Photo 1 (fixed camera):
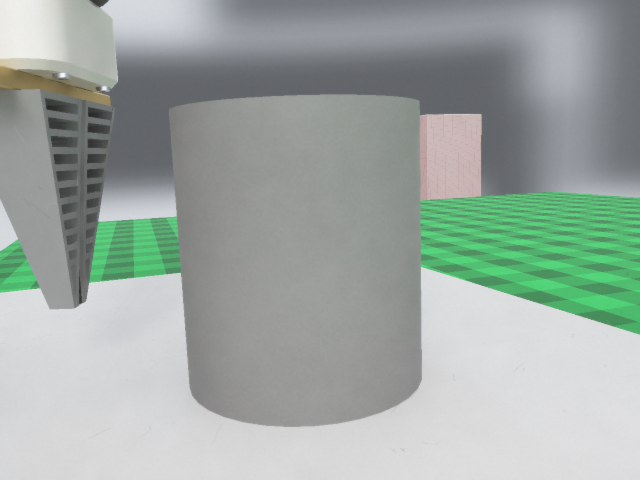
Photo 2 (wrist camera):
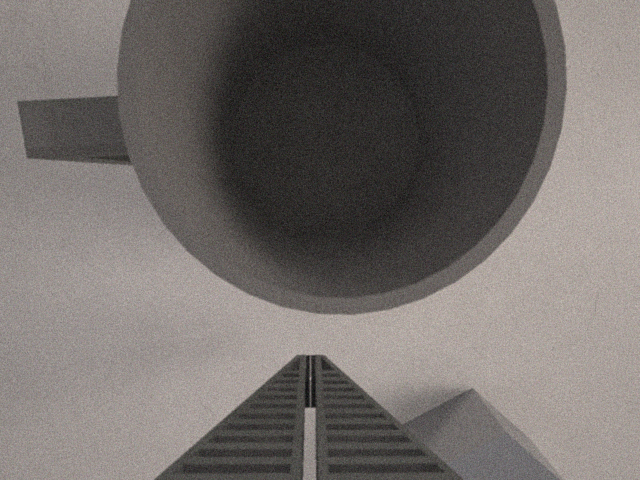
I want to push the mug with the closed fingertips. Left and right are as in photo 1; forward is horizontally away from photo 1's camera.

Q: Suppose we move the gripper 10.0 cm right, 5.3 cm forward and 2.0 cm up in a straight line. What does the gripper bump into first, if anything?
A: The mug
